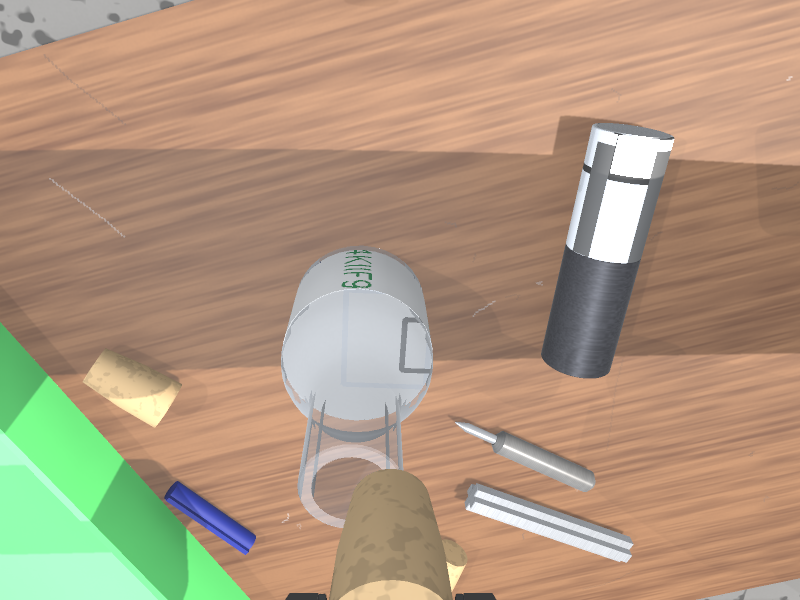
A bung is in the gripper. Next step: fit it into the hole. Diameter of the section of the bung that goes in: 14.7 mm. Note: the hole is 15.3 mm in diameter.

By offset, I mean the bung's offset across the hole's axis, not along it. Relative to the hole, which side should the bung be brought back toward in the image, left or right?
Left
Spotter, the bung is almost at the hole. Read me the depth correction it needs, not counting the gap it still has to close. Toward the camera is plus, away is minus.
-16.6 mm
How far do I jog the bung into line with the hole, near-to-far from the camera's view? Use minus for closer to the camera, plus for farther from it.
+16.6 mm
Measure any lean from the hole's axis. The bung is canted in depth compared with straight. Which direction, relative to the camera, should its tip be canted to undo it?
Toward the camera
